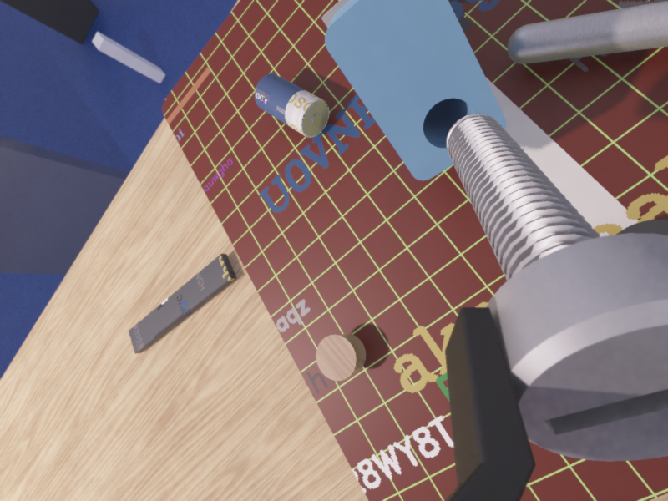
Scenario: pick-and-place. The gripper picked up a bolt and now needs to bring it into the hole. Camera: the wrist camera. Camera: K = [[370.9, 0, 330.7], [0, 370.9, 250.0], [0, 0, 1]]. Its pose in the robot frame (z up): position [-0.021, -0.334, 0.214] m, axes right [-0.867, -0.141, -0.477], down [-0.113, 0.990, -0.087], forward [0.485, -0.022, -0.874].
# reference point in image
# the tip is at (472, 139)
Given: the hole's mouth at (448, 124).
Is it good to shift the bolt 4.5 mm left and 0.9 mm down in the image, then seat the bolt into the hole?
Yes. It's already straight, so go ahead.
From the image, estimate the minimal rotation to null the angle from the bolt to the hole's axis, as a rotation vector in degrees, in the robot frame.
[0, -1, 1]
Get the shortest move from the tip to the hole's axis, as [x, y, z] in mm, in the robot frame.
[4.2, 1.3, 1.5]
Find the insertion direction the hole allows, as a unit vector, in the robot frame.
[0.42, -0.61, -0.67]
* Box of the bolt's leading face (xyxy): [447, 114, 498, 161]
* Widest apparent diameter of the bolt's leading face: 54 px
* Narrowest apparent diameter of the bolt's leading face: 44 px
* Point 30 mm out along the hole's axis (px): (466, 151)
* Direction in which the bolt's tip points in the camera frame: [0.08, -0.59, 0.80]
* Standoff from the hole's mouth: 20.3 mm
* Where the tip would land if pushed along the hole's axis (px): (459, 122)
